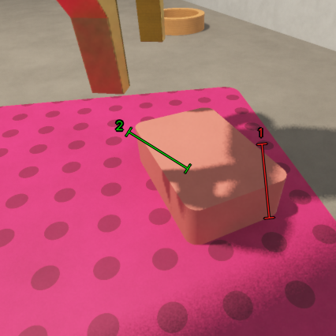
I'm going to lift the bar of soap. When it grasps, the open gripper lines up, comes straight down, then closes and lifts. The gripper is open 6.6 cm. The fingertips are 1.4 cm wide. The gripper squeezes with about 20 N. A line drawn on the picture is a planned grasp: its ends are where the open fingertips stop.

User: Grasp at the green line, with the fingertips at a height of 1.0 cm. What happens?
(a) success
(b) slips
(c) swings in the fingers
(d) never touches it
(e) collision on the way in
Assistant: e
